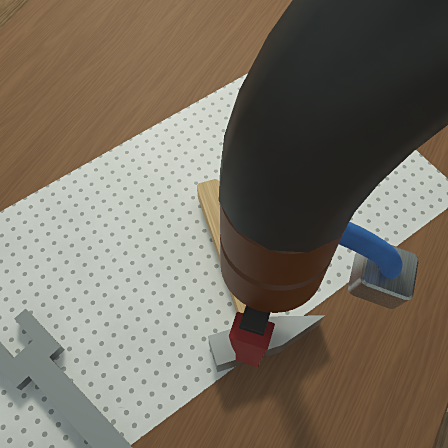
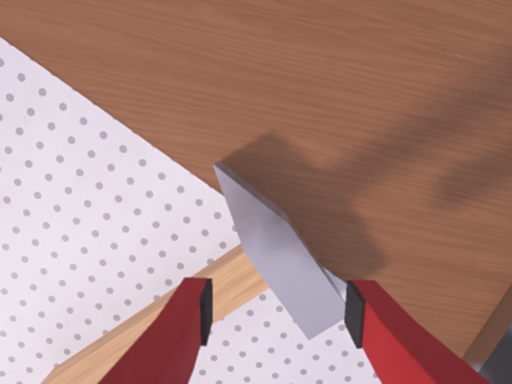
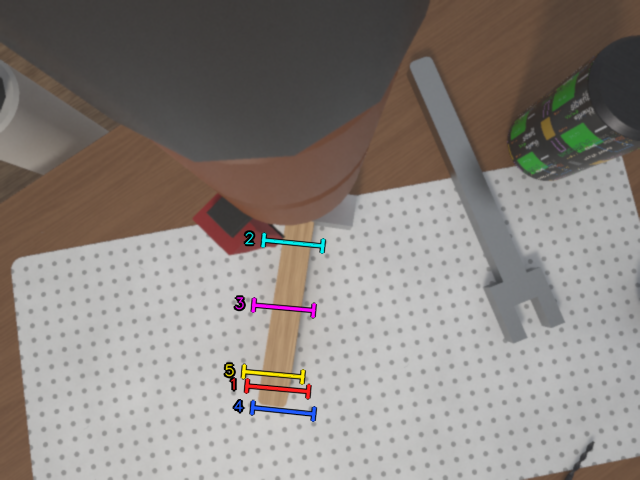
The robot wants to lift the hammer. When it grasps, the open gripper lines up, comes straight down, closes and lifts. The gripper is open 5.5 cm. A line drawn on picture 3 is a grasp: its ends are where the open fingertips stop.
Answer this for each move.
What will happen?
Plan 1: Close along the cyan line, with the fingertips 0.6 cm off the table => It's held firmly, and lifts cleanly.
